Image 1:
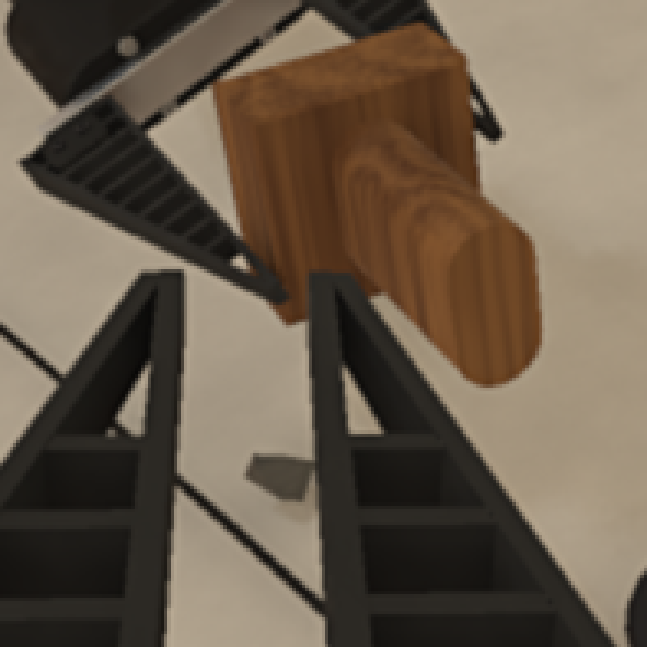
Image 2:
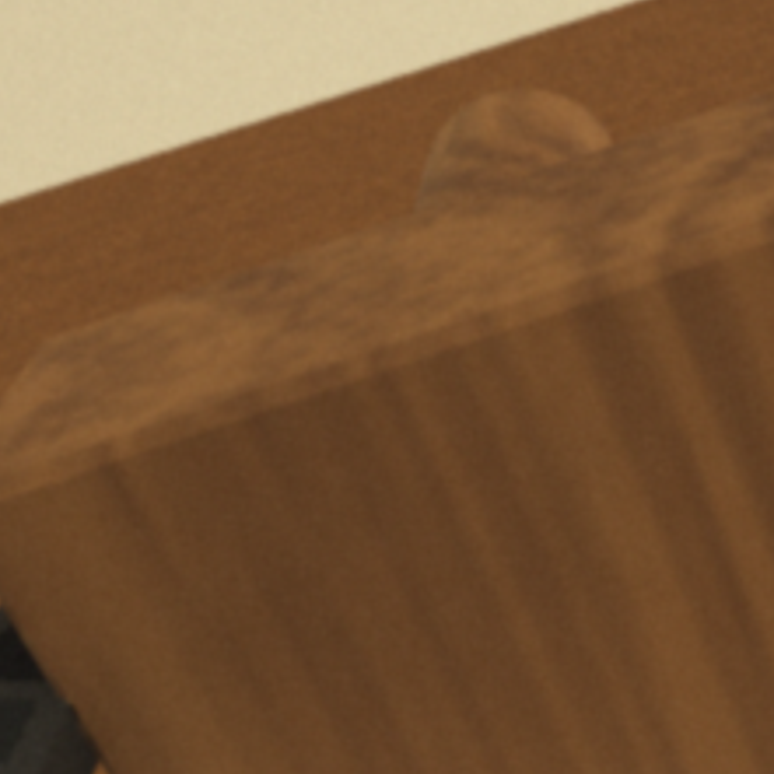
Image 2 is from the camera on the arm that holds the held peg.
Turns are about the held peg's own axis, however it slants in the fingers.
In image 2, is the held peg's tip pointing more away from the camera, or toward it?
away
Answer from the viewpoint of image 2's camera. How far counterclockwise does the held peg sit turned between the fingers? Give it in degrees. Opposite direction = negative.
21
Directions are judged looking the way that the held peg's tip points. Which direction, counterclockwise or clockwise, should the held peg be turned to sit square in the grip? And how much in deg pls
21° clockwise
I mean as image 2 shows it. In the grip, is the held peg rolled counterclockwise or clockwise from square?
counterclockwise
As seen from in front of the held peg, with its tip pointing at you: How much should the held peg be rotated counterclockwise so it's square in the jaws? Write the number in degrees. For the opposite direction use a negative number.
21
